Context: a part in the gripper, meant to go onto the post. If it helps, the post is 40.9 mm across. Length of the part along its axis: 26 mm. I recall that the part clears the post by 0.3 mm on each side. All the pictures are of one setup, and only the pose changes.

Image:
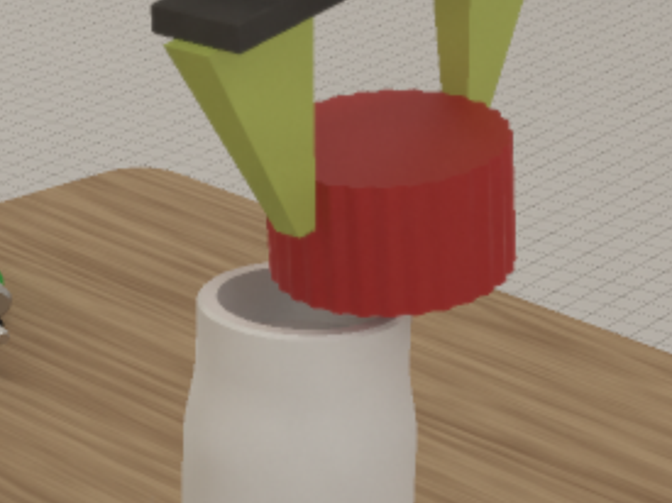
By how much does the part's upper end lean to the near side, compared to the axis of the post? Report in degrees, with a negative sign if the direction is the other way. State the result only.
5

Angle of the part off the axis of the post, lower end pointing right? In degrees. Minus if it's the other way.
5

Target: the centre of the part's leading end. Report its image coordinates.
(391, 263)

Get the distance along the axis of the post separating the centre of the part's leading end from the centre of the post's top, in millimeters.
8.4

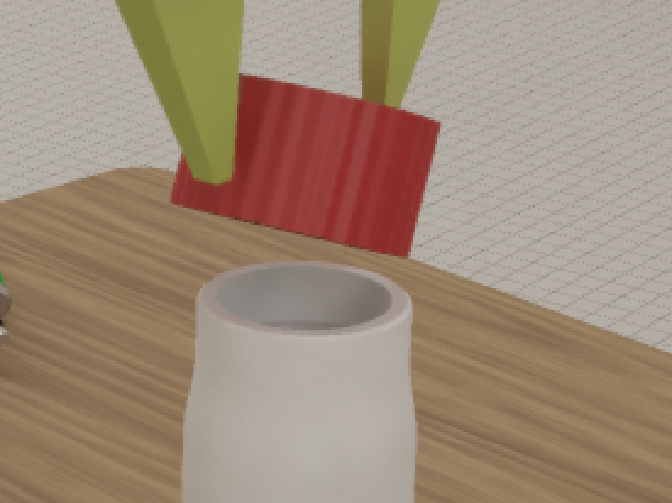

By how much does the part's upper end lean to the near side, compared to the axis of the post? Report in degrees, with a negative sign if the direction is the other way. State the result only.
-21

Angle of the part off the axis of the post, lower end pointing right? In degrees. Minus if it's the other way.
-12

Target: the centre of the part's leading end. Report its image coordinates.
(288, 230)

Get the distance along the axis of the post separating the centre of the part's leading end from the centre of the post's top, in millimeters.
15.1

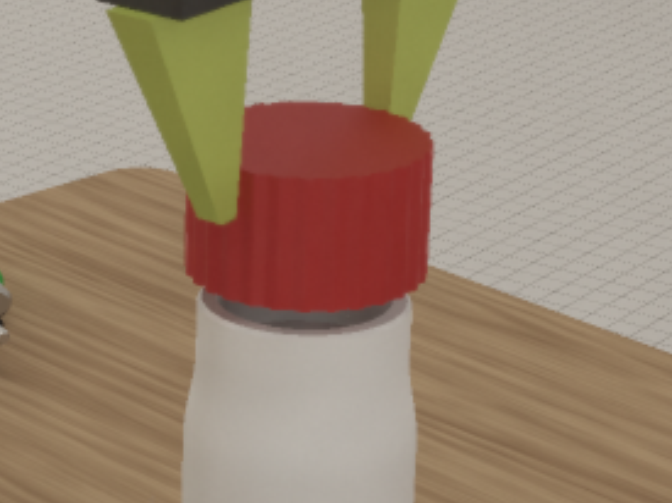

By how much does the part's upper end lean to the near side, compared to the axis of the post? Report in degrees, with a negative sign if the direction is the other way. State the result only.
0

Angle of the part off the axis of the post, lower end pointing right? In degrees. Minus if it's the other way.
0

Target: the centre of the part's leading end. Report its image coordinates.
(305, 268)

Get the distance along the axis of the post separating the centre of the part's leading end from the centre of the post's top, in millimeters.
6.0

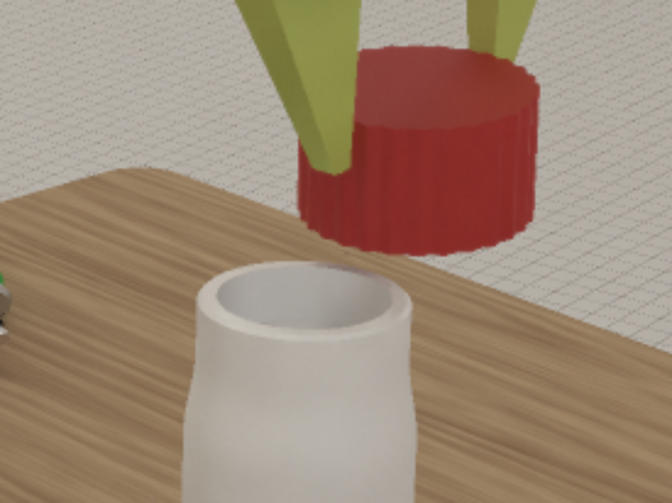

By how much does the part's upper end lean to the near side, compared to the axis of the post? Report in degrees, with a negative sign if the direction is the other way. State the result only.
3

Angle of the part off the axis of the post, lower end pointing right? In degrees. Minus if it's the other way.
1

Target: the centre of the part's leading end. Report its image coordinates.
(415, 209)

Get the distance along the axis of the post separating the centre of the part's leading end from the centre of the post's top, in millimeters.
8.7

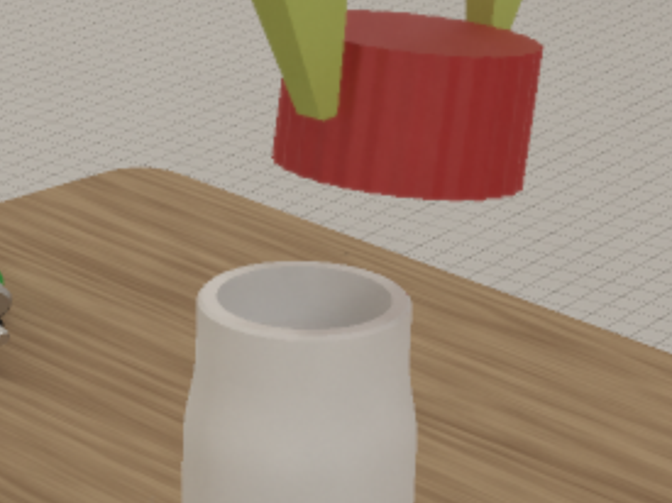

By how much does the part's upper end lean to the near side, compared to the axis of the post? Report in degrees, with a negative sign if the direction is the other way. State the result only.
-8

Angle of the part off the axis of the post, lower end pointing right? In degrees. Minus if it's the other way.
-5

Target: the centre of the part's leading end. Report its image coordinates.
(396, 171)

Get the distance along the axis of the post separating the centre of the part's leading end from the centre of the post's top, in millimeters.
30.0

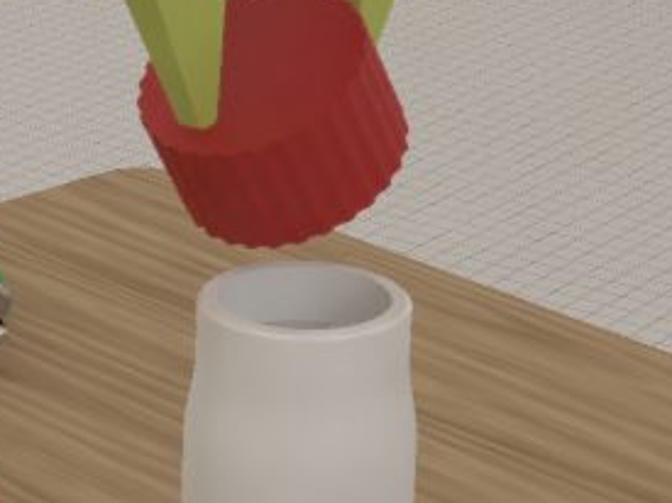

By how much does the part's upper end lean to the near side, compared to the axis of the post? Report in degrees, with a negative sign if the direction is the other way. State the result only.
26

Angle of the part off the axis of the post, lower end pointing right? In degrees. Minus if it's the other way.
20

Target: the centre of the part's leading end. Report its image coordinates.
(294, 161)

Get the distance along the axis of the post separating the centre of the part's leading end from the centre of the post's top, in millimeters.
21.0

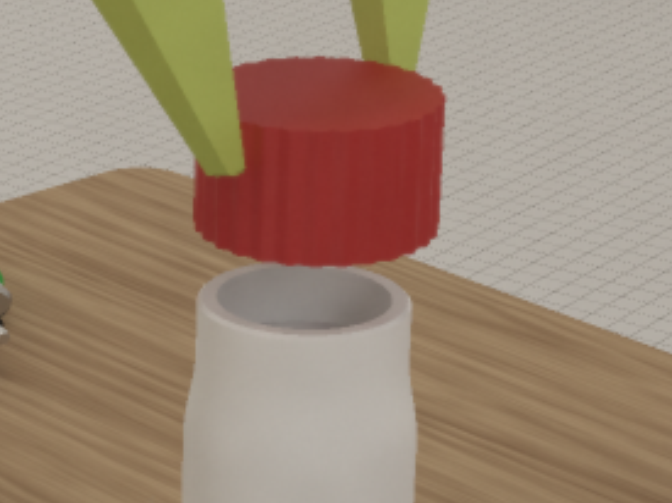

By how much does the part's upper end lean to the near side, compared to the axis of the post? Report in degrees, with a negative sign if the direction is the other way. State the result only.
0

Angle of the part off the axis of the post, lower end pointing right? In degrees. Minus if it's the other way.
0

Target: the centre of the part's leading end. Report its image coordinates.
(315, 224)

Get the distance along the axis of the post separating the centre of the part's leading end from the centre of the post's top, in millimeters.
15.8

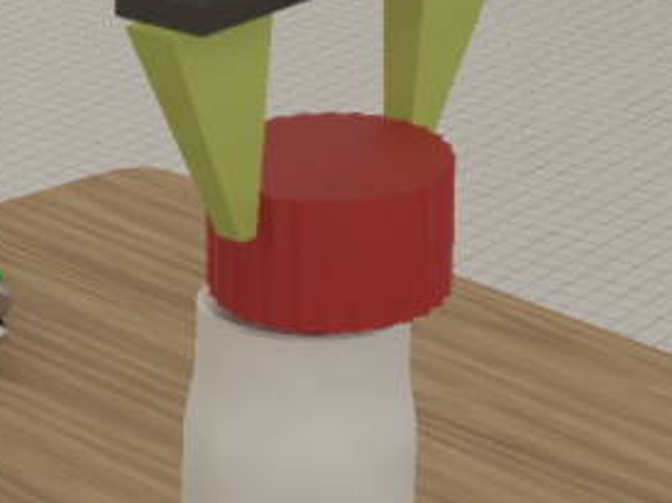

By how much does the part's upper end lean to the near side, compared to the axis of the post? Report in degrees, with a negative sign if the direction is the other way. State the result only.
3

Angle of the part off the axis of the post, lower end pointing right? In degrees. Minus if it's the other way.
2

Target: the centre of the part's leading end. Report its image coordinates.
(329, 283)

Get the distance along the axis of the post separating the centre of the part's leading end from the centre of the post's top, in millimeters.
5.3
